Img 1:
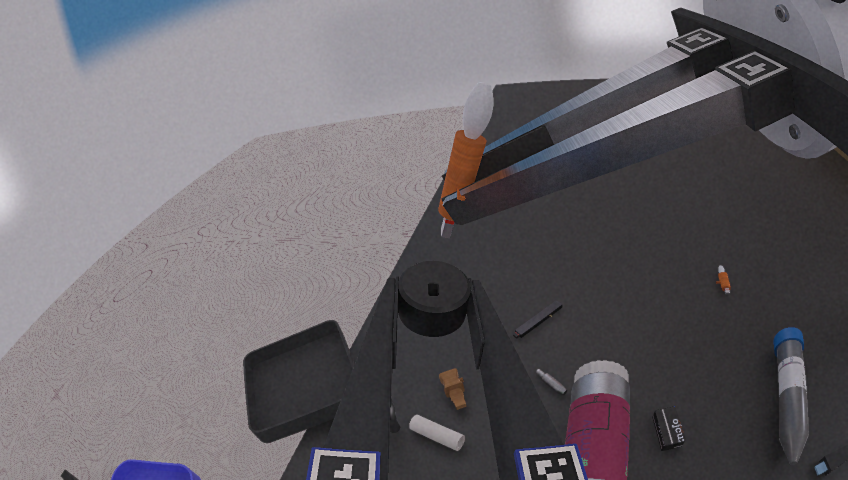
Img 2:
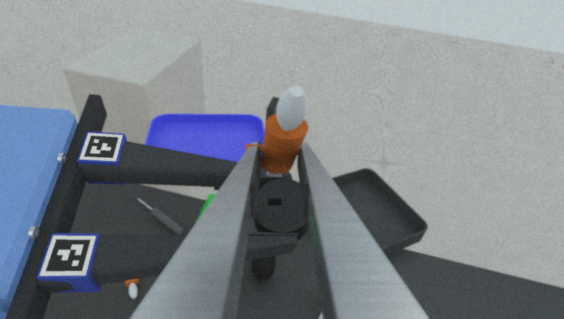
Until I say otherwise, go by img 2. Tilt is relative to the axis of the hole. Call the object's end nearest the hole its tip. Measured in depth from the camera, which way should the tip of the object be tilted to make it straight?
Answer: Toward the camera
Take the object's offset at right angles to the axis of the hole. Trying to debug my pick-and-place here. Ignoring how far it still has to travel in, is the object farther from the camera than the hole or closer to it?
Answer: Closer
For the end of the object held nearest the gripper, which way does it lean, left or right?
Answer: right
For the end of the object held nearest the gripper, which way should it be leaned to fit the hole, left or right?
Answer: left
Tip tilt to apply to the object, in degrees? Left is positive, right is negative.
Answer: -7°
